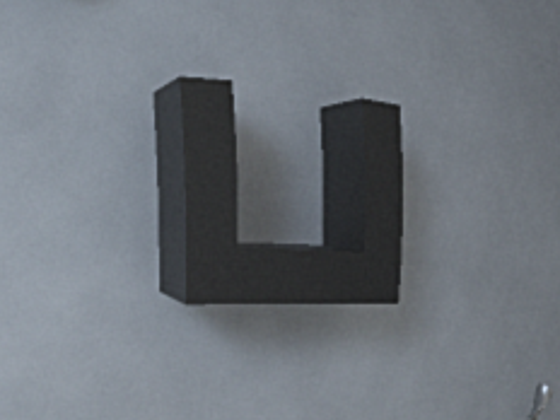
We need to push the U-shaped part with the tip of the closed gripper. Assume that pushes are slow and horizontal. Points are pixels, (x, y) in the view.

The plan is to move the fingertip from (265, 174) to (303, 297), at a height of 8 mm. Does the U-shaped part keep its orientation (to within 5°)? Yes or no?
Yes
